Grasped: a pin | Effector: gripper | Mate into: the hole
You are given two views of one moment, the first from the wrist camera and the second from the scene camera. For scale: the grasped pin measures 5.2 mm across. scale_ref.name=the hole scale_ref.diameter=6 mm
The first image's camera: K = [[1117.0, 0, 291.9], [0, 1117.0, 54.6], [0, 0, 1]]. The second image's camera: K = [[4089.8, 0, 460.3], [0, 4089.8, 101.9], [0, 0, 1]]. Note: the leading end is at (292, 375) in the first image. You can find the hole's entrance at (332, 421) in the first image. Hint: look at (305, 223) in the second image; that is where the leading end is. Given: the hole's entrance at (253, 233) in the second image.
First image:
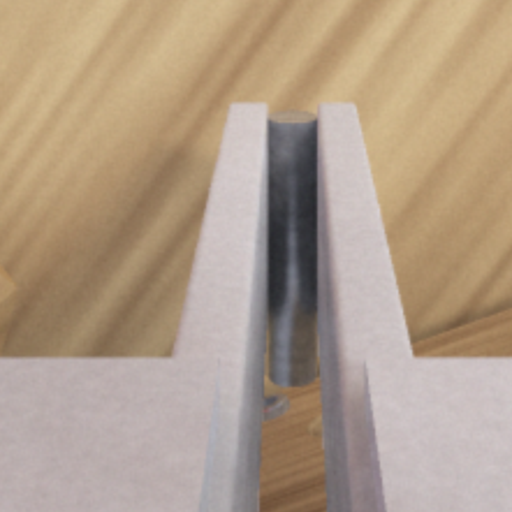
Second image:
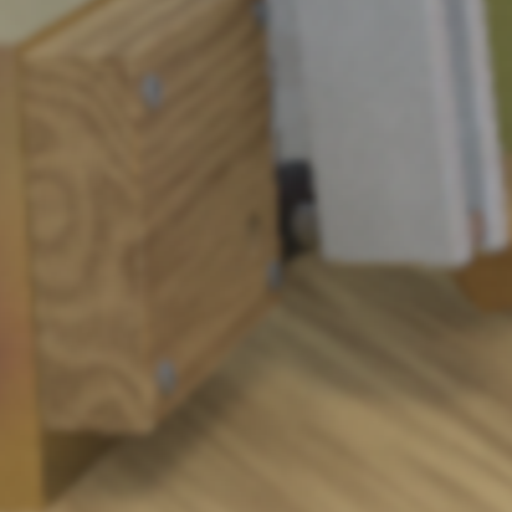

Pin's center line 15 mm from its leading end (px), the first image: (292, 240)
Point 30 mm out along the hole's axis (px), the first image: (232, 164)
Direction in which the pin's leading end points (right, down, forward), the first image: [0.00, 0.98, 0.20]
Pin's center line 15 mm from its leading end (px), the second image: (395, 225)
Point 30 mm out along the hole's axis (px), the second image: (468, 236)
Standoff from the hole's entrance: 6.7 mm
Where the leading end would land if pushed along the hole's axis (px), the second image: (257, 222)
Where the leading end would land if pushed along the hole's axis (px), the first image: (314, 432)
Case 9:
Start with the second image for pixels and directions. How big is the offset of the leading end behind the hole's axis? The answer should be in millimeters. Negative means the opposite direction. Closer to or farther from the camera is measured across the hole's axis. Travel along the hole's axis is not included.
1.8
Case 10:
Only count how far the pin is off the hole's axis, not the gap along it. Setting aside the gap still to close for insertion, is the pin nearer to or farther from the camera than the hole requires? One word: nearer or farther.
farther
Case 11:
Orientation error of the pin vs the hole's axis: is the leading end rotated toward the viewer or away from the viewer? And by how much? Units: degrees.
Away, 21°
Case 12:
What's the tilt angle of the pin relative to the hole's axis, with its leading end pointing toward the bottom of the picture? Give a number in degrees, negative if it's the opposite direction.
-1
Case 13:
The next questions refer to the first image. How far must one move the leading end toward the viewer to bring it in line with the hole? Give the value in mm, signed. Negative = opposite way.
-0.8
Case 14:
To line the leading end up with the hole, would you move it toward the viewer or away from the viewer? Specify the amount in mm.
Away, 0.8 mm
